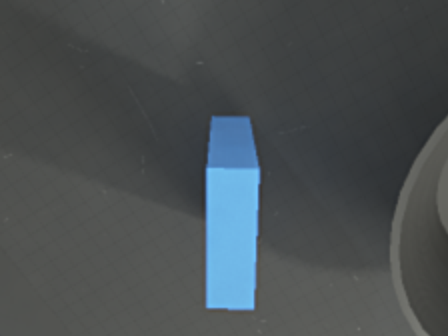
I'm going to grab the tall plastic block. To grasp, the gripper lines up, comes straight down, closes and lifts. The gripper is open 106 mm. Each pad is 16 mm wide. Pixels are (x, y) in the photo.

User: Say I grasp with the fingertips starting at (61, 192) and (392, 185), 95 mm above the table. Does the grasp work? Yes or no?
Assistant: No
